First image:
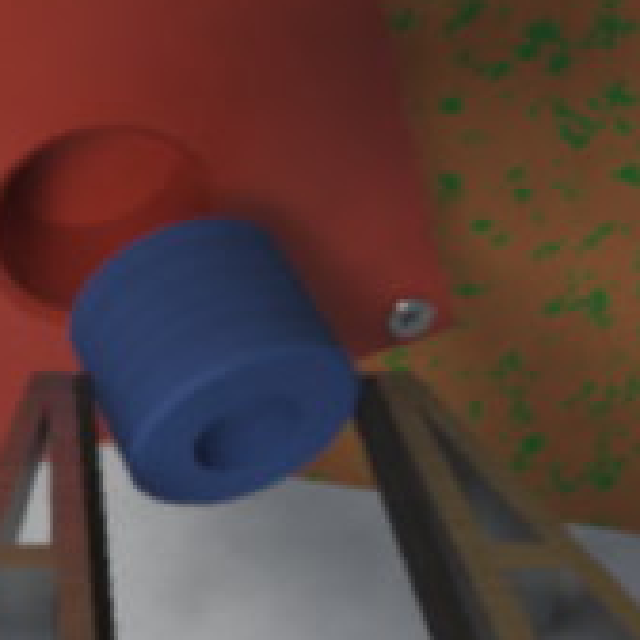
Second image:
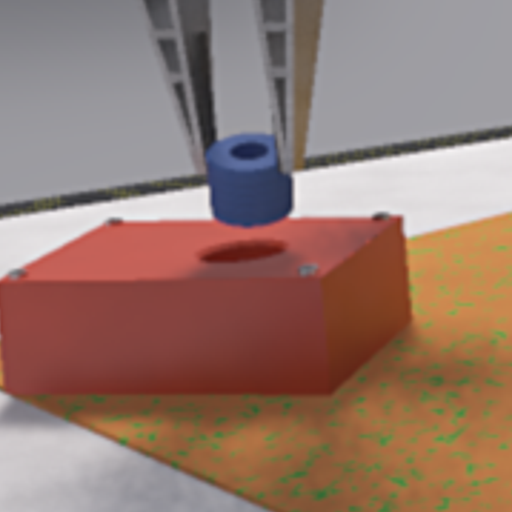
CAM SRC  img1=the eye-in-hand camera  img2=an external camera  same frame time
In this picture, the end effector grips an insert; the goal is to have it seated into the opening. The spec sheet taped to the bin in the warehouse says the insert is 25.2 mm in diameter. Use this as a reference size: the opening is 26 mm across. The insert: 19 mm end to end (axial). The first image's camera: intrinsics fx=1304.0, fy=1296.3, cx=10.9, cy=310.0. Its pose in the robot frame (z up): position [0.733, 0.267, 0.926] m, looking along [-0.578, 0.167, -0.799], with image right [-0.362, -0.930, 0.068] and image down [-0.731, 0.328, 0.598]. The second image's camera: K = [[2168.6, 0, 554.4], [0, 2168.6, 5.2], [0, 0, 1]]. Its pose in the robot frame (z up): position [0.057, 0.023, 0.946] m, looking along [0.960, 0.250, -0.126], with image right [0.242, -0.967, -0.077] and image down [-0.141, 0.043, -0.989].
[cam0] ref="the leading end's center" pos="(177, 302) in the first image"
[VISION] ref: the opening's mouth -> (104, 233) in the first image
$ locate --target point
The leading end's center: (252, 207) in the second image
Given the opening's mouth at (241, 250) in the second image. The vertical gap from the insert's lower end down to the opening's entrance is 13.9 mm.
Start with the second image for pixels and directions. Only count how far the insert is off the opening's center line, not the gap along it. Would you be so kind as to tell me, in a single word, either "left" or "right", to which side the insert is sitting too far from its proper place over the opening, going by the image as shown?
right

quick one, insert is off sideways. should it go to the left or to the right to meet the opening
to the left

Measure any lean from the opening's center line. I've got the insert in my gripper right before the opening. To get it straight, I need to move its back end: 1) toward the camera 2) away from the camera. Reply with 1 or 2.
2

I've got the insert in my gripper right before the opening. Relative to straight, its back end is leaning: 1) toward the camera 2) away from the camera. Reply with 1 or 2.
1

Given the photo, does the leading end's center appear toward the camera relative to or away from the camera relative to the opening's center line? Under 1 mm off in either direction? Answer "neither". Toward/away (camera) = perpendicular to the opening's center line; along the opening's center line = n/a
toward

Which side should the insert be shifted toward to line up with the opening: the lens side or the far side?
the far side
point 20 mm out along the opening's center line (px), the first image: (127, 337)
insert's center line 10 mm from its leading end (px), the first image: (213, 370)
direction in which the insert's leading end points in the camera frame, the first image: [-0.29, -0.71, 0.64]
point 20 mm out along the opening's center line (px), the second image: (235, 185)
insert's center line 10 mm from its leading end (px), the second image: (250, 177)
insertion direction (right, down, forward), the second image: [0.08, 0.99, 0.13]
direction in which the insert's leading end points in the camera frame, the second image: [-0.01, 0.92, 0.40]
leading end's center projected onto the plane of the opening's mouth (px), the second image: (256, 252)
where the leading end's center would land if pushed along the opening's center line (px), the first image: (157, 233)

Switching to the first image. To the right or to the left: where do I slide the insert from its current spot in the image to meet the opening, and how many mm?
To the left, 6 mm

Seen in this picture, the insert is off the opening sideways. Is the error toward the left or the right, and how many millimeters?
Toward the right, 6 mm
